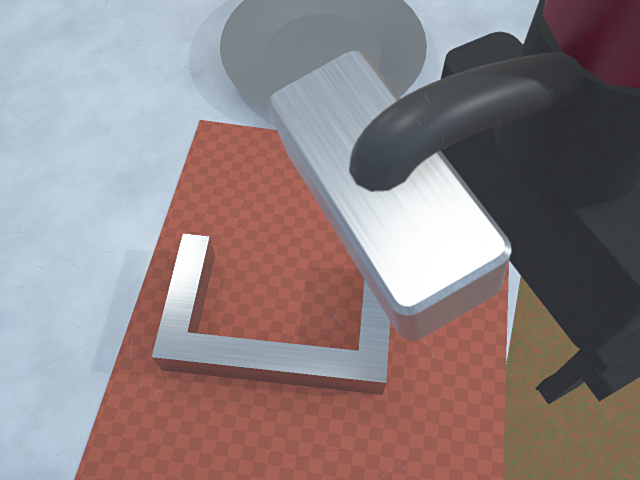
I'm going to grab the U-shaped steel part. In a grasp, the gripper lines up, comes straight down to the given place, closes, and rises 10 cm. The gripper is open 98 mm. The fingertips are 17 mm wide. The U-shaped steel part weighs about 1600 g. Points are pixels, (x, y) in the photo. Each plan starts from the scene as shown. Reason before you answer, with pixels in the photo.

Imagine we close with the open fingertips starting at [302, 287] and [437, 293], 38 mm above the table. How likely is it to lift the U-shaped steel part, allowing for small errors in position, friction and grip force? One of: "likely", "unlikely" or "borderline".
Way in: clear.
Between the pads: nothing. They close 8 mm short of it.
Answer: unlikely

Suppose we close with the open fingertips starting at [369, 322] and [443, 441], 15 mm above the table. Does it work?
Way in: a finger hits the U-shaped steel part at [361, 319].
Answer: No
